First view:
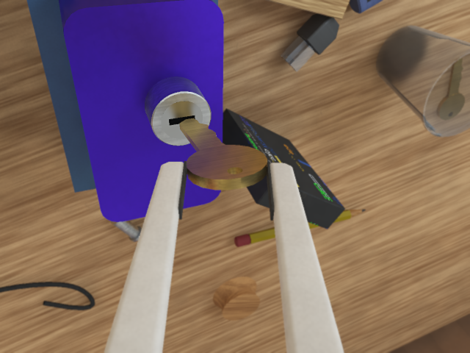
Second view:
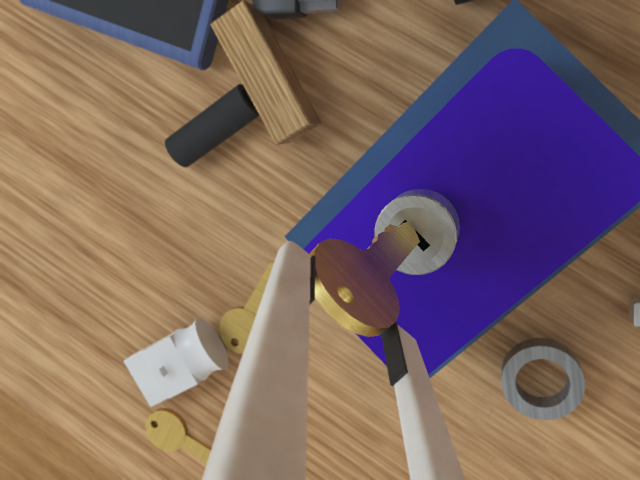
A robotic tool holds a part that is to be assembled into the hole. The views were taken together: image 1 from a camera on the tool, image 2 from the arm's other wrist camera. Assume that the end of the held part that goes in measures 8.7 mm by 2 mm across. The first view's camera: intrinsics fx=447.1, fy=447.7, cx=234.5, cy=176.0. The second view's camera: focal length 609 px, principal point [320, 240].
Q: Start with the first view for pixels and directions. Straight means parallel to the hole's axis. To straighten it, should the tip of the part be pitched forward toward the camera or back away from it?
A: The tip should be pitched forward toward the camera.

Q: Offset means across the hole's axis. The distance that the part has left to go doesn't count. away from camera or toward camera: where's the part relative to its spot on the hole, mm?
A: away from camera, 1.3 mm

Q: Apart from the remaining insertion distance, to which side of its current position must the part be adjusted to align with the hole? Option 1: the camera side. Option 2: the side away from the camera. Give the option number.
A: 1

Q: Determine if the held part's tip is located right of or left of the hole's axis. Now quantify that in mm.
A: Right, 2.2 mm

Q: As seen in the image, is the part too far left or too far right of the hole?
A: Too far right

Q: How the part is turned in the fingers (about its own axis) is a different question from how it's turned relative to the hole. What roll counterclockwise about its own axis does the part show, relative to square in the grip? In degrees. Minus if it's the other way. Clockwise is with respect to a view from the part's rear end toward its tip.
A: 4
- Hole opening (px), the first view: [182, 120]
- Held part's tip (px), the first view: [189, 121]
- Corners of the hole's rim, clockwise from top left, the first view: [168, 119], [195, 115], [195, 121], [169, 125]
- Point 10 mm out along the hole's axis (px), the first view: [189, 135]
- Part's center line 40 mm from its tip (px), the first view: [228, 167]
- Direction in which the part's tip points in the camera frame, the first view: [-0.34, -0.41, 0.84]
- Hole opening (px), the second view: [414, 235]
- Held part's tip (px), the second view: [408, 227]
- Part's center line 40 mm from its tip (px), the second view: [351, 288]
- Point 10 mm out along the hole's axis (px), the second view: [409, 243]
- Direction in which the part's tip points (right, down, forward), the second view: [0.41, -0.32, 0.86]
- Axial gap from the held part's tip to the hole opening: 0.9 mm
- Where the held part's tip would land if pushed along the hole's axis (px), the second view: [408, 227]
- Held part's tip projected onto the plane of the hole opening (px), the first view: [189, 120]
